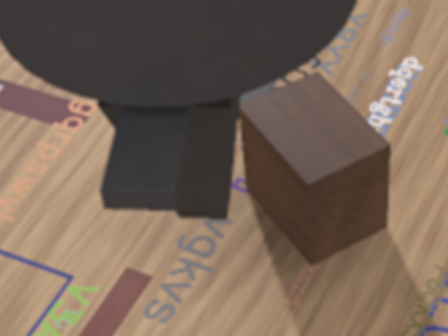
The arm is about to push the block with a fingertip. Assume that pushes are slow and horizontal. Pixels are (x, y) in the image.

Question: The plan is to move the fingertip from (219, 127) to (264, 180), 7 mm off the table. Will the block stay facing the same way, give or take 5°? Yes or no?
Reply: No
